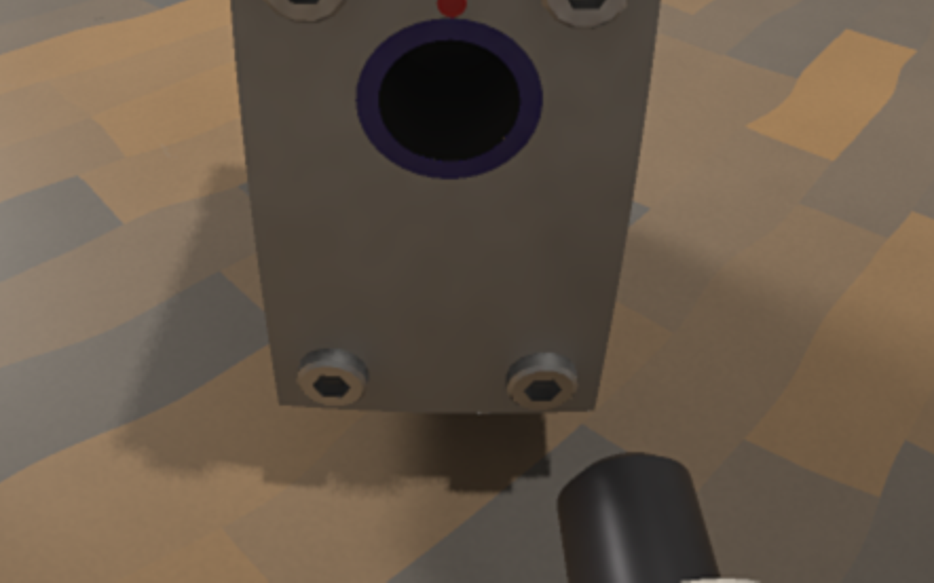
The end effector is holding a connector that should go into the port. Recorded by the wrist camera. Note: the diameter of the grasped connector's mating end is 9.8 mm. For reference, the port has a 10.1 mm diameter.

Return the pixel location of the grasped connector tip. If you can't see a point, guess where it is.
(621, 479)

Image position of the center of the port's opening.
(449, 102)

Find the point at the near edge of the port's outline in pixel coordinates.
(438, 39)

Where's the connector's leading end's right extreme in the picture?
(667, 471)

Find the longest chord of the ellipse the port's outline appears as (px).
142 px

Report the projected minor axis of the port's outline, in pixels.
121 px

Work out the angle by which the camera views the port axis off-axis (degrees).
30°

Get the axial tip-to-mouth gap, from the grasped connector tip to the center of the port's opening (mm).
16.1 mm

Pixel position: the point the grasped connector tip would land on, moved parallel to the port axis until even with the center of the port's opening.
(594, 330)

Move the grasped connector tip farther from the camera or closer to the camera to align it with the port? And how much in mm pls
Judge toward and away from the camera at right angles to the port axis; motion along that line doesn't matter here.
closer, 24.7 mm

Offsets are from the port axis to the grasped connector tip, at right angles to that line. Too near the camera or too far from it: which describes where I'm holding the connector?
Too far from it.

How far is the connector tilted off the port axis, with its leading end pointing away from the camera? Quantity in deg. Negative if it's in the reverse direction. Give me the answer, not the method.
+1

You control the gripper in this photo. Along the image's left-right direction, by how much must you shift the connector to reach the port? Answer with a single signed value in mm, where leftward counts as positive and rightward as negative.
+9.0 mm

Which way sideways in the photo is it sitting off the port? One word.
right

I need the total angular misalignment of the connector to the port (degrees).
2°
